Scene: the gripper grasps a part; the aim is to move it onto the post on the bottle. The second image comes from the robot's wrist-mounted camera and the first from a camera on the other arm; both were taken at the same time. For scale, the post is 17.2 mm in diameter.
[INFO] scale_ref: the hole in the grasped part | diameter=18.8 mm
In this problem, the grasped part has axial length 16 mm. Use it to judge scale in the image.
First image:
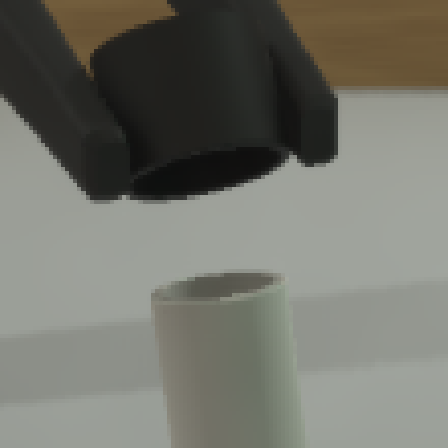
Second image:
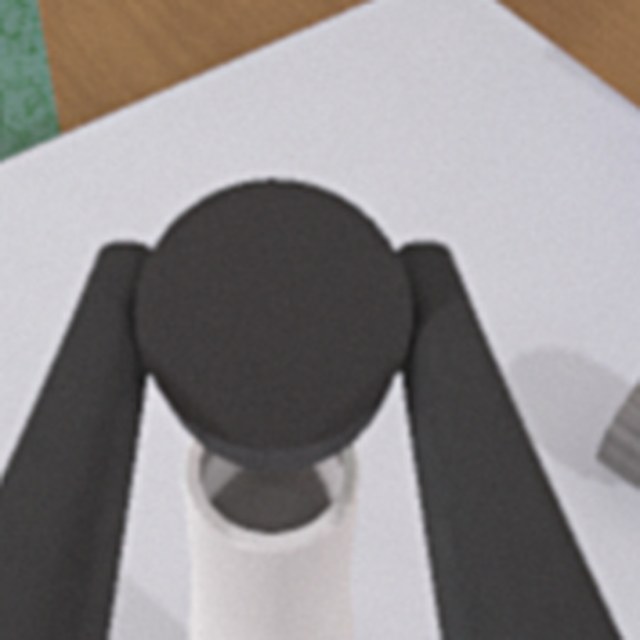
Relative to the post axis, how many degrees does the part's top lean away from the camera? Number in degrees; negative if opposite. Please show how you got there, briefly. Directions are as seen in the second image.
If it were straight, the part would be seen about 36° from end-on
It's seen about 11° from end-on
Its top leans 36 - 11 = 25° closer to the camera, so its bottom points farther from the camera
Answer: -25

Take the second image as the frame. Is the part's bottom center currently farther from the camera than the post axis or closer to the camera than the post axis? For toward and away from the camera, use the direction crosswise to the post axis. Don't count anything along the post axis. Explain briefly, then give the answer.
The second image: bottom at [275, 349], post at [271, 466]
The first image: bottom at [206, 173], post at [217, 286]
Let g be the gap along the axis, d the offset away from the second image's camera, and s the offset to the right in the second image
s ≈ 0.4 mm
In the second image it looks 10.2 mm out along the axis: 0.51 g + 0.86 d = 10.2
In the first image it looks 13.6 mm out along the axis: 0.98 g - 0.2 d - 0.06 s = 13.6
Solving: g = 14.6 mm, d = 3.2 mm
Answer: Farther
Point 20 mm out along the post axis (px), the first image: [195, 124]
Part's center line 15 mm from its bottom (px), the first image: [177, 54]
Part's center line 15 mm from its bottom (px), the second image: [273, 312]
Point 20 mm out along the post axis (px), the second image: [270, 343]
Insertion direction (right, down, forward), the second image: [0.00, 0.71, 0.70]
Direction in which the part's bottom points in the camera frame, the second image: [0.01, 0.36, 0.93]
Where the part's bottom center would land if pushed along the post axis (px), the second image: [275, 437]
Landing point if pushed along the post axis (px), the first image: [222, 291]

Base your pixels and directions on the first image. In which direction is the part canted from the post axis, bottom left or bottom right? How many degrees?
Right, 6 degrees

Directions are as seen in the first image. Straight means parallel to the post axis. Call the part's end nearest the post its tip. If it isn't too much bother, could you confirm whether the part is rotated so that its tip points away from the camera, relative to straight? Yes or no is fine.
No

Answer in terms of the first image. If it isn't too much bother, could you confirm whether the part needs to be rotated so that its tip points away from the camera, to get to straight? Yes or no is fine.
Yes
